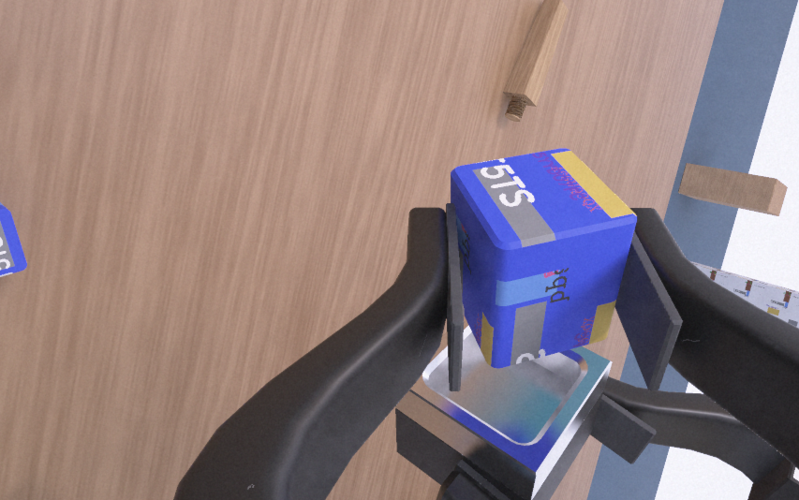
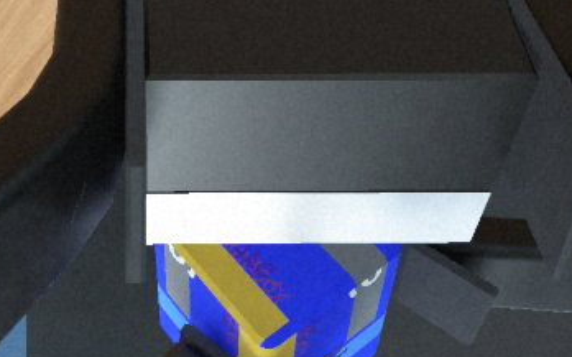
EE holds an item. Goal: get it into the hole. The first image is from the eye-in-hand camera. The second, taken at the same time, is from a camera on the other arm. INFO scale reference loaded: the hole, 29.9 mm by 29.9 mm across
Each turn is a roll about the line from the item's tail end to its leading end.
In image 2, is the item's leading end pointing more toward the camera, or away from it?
Toward
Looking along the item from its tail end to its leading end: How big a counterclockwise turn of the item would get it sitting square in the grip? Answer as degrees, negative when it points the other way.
-16.6
